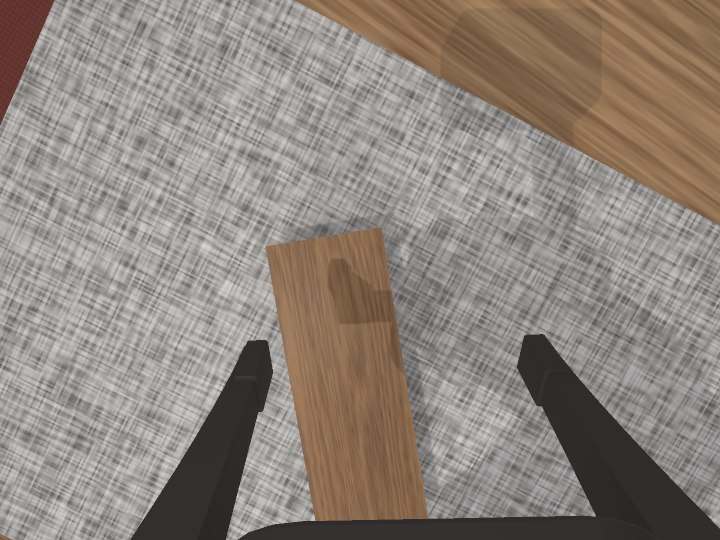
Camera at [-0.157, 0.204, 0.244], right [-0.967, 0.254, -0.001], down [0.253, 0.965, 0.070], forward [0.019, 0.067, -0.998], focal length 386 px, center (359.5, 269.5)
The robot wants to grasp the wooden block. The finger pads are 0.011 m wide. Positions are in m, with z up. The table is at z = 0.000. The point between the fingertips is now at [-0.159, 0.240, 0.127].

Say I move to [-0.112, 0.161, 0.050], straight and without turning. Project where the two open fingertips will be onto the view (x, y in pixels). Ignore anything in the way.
[173, 182] and [328, 179]

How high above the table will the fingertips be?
0.050 m

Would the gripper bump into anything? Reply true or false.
false
